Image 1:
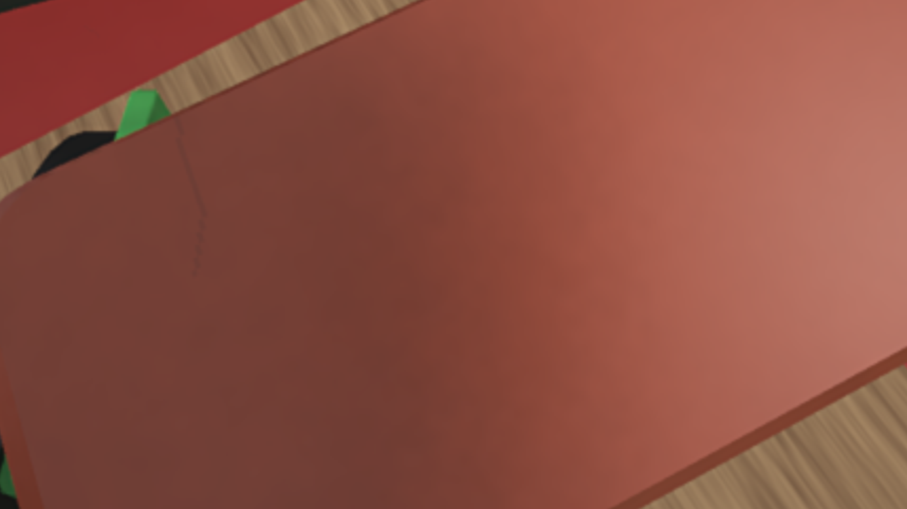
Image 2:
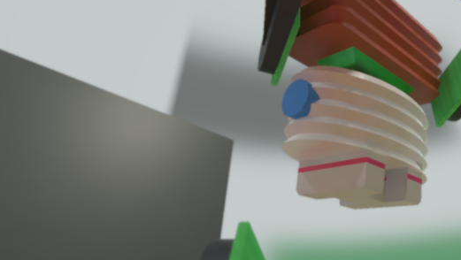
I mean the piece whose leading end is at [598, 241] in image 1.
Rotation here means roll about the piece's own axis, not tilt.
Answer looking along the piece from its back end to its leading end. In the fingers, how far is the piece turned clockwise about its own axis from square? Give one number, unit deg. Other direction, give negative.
-26.0
